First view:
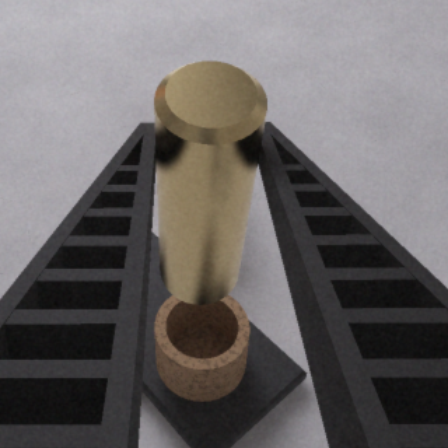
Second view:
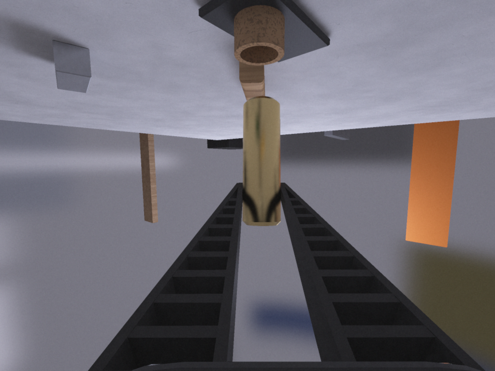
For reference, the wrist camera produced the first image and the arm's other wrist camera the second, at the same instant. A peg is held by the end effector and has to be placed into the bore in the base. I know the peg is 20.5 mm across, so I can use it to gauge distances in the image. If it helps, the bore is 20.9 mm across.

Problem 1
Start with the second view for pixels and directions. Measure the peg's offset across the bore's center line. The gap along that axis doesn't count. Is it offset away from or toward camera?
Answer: Toward

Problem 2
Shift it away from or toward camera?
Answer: Away

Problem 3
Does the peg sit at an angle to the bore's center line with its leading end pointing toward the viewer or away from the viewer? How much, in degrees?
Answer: 11° away
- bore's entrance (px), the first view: (202, 325)
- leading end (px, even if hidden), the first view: (199, 271)
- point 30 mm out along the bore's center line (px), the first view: (204, 257)
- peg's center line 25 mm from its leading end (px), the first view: (202, 219)
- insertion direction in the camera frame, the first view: [0.01, 0.78, 0.63]
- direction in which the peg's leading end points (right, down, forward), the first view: [0.00, 0.64, 0.77]
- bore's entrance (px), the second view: (259, 55)
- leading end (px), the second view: (261, 103)
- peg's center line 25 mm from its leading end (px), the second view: (261, 147)
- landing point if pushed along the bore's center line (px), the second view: (261, 54)
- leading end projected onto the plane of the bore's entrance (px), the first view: (197, 328)
